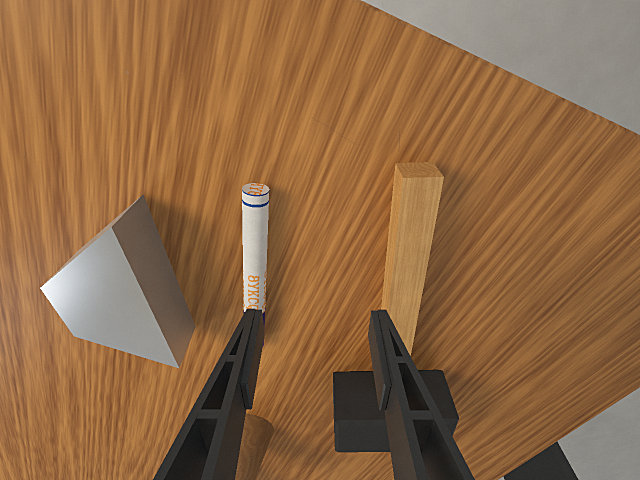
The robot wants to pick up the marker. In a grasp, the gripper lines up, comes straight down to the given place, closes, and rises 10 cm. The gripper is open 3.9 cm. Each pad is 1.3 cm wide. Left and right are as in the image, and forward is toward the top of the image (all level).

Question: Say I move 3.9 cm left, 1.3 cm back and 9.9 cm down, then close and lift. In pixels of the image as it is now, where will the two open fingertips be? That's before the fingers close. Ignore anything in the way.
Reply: (224, 217) and (286, 218)

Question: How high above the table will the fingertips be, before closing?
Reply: 0.7 cm

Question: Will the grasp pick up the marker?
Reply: Yes.
